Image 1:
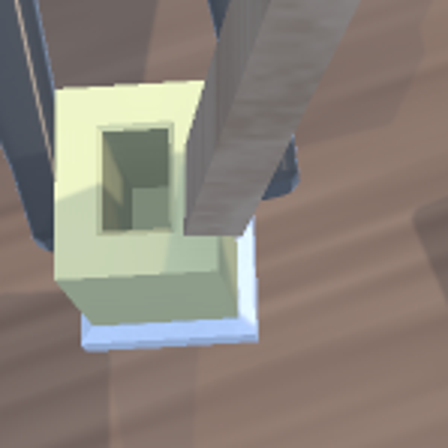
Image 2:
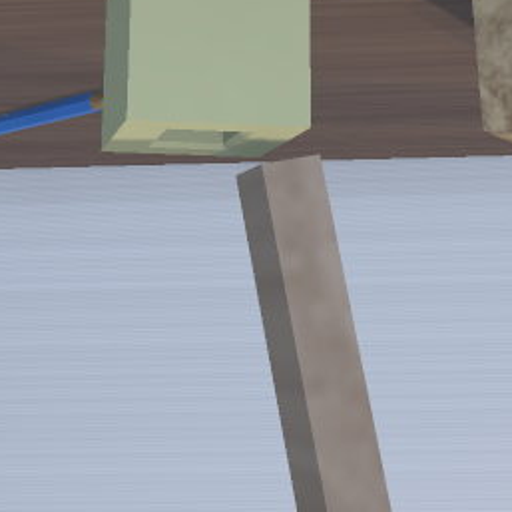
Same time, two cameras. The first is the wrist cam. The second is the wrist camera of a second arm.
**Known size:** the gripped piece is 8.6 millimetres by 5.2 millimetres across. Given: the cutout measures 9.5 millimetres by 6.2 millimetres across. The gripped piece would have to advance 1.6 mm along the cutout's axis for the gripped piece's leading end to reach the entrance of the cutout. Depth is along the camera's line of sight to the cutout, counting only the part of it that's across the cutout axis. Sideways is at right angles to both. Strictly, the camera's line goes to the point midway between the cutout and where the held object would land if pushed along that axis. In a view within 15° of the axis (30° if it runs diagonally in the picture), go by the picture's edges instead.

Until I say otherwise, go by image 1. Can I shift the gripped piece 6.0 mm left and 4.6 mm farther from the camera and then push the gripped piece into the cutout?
No. Tilt the gripped piece's rear end 10.1 deg left and 4.9 deg farther from the camera, pivoting on its tip. Turn it 2.3 deg counterclockwise, as seen from its rear end. Then make that move, and slide it straight in.
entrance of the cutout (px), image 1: (135, 178)
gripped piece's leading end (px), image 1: (213, 189)
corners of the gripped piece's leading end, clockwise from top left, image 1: (185, 143), (243, 145), (242, 236), (183, 235)
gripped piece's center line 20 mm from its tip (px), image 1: (238, 126)
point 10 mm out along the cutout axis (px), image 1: (119, 147)
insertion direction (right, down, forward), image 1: [0.04, 0.37, 0.93]
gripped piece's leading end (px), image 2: (276, 165)
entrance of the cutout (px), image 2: (198, 140)
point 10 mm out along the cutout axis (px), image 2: (197, 261)
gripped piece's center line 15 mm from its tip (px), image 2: (310, 342)
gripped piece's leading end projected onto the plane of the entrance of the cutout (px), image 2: (276, 146)
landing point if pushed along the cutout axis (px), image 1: (215, 194)
